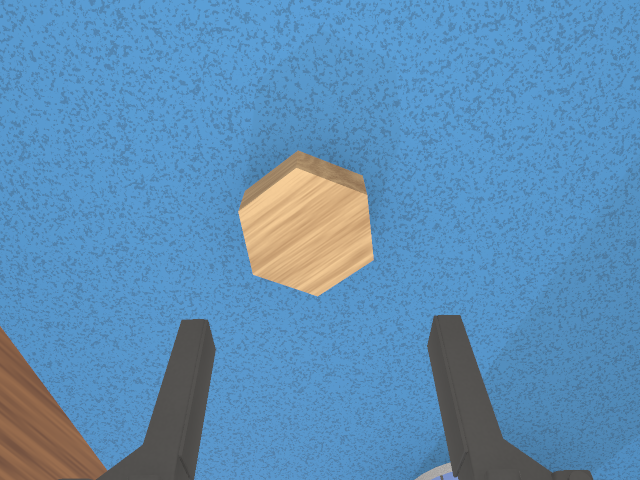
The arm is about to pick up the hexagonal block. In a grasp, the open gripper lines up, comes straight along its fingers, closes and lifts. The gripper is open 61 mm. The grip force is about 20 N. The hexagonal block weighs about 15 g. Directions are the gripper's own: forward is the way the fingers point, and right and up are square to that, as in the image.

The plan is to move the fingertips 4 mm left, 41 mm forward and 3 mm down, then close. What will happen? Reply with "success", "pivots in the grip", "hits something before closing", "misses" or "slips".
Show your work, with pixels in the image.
Open fingertips: [218, 242] and [396, 239]
Their height above the table: 10 mm
Way in: clear.
The fingers overlap it by 9 mm from their tips.
Width at the pads: 41 mm
Once gripped, the pads press on it head-on.
Weight: about 15 g
Center of mass: [308, 224]
The pads can hold that.
Answer: success

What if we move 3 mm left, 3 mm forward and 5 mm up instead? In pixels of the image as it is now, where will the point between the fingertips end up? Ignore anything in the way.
[311, 314]

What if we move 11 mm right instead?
[359, 332]
